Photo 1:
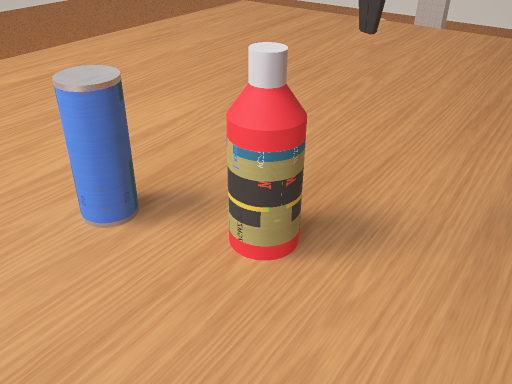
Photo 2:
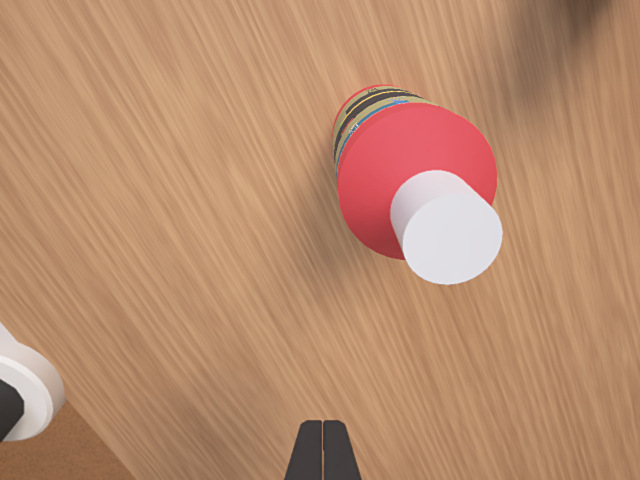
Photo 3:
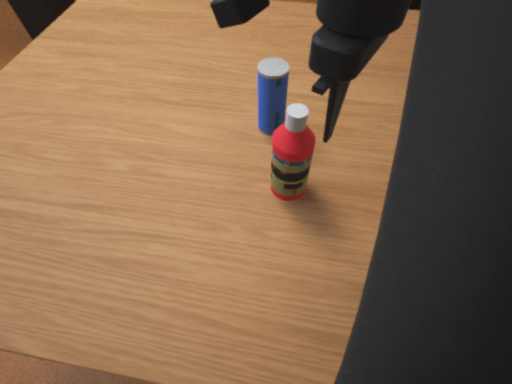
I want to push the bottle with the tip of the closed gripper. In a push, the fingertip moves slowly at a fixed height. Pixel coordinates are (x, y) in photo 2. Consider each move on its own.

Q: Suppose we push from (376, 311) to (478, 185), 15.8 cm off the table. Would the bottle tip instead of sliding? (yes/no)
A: yes

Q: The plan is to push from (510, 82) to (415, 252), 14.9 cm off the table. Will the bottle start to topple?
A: Yes
